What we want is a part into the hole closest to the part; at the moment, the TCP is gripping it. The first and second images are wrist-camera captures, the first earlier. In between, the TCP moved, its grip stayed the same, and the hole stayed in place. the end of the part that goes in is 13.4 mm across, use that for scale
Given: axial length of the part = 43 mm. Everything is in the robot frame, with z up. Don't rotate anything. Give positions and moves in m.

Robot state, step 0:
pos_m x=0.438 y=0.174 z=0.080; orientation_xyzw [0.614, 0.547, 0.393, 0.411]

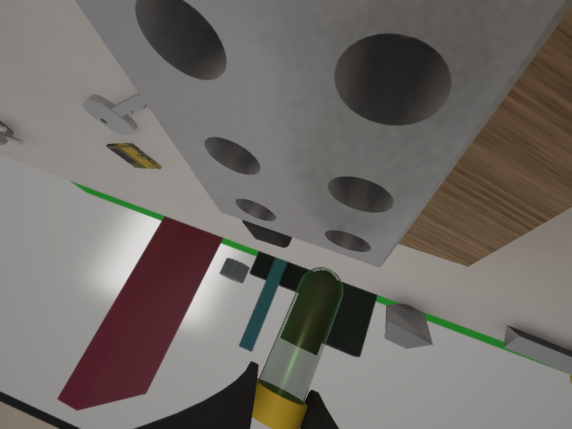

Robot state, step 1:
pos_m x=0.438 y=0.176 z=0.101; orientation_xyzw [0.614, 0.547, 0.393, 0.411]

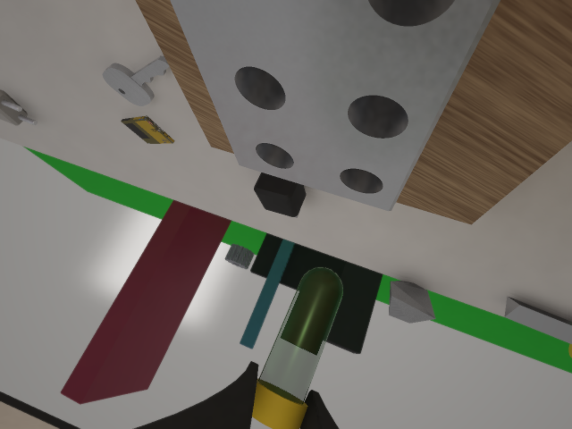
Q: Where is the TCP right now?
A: x=0.438 y=0.176 z=0.101
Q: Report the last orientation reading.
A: [0.614, 0.547, 0.393, 0.411]
